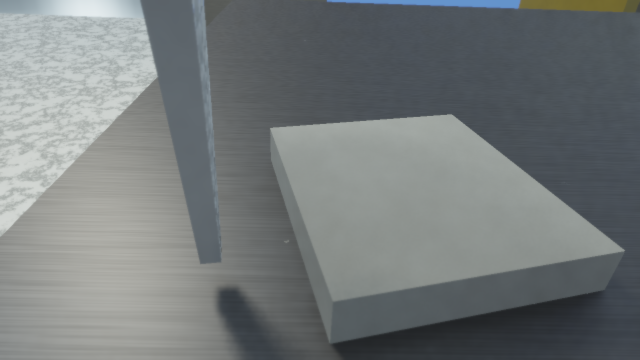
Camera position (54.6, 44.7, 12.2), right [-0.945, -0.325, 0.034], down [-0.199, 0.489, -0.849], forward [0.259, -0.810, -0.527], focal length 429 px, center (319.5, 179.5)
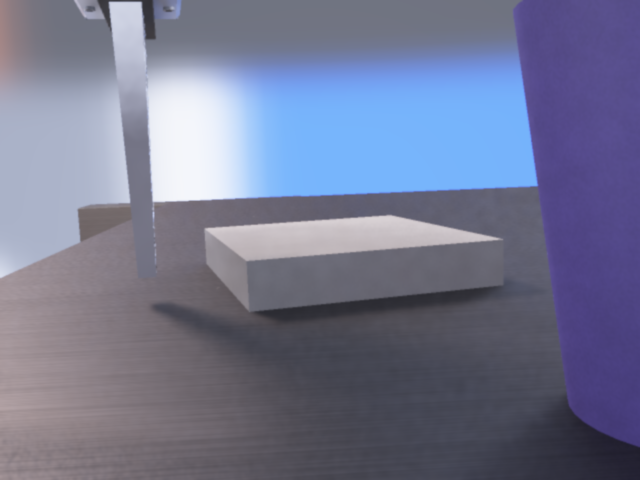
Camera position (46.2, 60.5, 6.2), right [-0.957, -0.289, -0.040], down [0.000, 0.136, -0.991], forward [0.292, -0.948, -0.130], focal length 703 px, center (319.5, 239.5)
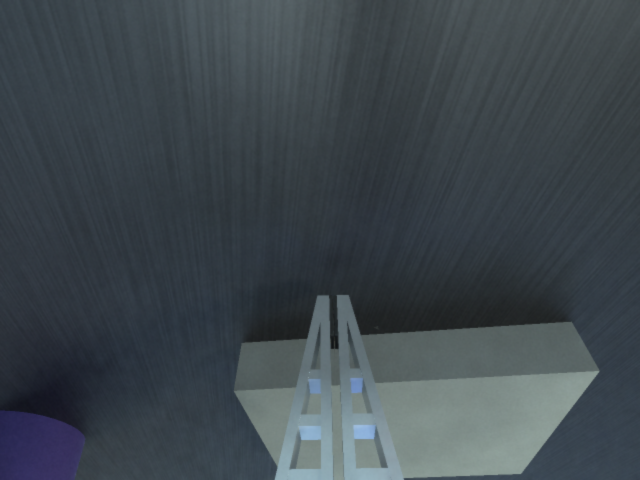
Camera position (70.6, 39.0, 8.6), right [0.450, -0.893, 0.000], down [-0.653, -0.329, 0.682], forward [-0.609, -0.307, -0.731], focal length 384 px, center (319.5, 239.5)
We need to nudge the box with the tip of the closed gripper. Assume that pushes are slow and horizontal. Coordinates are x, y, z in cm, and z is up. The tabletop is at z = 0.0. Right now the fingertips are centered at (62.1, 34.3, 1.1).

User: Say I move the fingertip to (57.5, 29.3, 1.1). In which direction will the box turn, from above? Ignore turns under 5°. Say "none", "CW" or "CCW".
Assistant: none

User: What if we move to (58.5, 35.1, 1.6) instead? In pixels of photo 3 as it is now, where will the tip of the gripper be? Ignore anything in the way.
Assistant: (264, 364)
